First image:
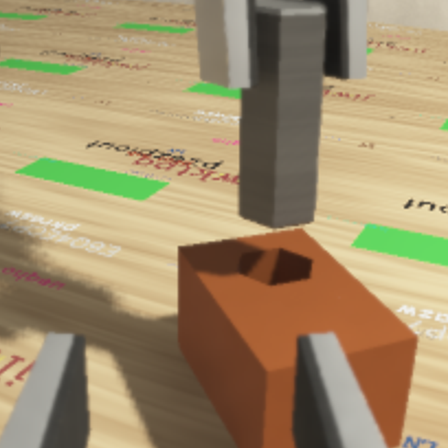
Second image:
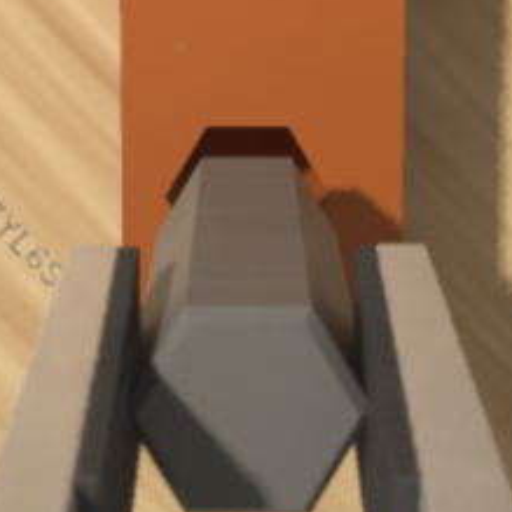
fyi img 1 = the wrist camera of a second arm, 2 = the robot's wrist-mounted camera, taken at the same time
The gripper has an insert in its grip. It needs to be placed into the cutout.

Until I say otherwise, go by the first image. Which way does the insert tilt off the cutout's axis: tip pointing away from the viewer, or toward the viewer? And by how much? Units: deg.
0°
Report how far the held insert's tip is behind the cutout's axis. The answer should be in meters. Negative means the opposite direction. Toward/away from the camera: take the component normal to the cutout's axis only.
0.0001
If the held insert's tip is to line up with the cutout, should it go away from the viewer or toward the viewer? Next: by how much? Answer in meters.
toward, 0.0001 m
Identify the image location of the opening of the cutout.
(275,265)
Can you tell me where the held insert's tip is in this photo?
(277,213)
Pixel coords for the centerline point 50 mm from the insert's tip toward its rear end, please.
(284,31)
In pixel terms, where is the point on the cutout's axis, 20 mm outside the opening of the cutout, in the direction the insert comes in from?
(278,200)
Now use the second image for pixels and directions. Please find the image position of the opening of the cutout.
(247,196)
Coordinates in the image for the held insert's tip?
(246,231)
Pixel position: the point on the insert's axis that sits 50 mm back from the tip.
(247,384)
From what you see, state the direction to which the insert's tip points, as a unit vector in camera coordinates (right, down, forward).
[0.00, -0.10, 0.99]
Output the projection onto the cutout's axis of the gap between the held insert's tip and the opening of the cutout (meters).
0.0161 m
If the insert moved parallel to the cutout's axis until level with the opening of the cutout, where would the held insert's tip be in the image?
(246,196)
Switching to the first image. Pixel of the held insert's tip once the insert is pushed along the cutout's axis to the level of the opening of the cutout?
(275,265)
